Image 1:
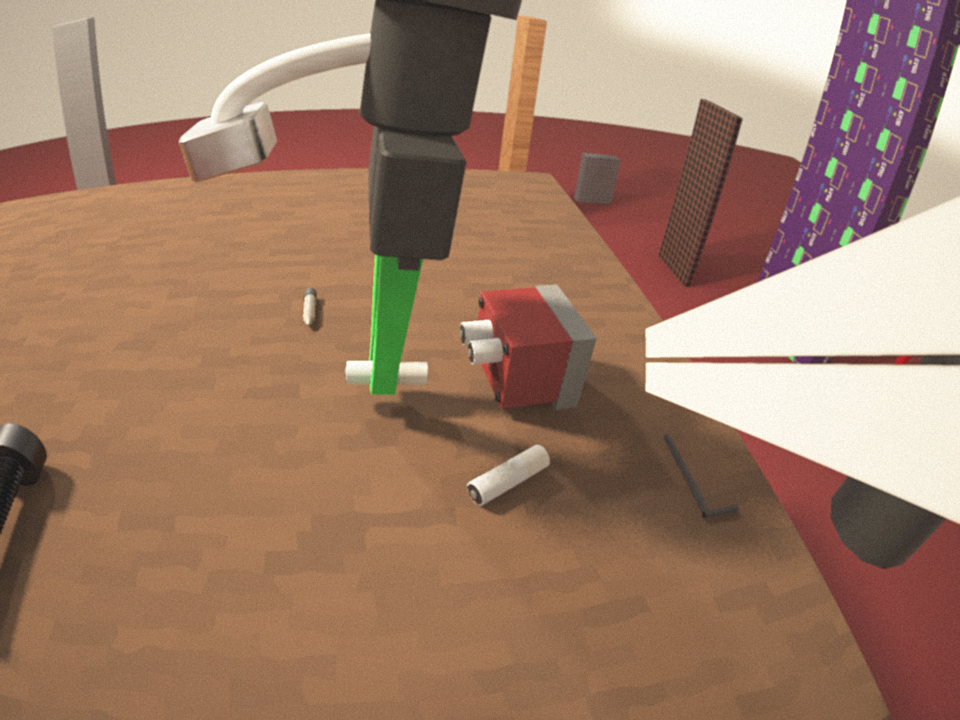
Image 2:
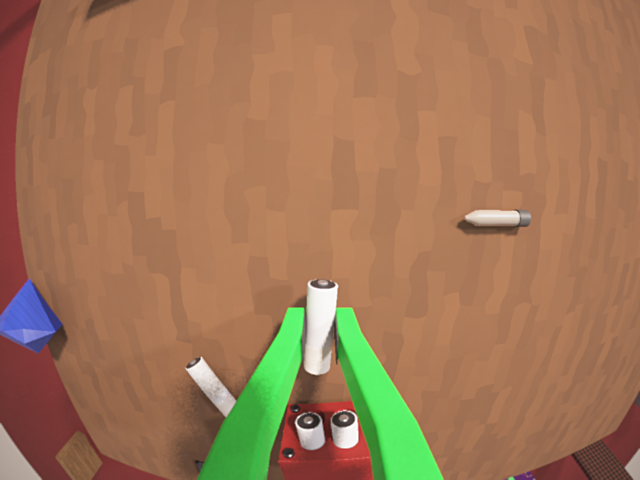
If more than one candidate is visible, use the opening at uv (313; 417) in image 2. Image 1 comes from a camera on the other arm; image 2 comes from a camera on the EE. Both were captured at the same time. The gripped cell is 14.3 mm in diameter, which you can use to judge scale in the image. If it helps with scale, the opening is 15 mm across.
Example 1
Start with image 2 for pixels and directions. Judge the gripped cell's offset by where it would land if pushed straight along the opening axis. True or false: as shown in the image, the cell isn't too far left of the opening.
True

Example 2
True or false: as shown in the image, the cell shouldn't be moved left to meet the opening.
False

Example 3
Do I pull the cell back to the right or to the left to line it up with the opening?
left

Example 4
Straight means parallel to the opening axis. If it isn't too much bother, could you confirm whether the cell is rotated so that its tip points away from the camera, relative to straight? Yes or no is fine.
Yes

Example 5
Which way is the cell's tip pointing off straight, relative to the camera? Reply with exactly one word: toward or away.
away

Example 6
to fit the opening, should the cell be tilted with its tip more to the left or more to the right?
right

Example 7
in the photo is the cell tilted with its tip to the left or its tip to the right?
left

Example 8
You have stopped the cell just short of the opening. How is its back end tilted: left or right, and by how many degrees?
Right, 9°

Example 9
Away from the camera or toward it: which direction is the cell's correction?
Away from the camera.
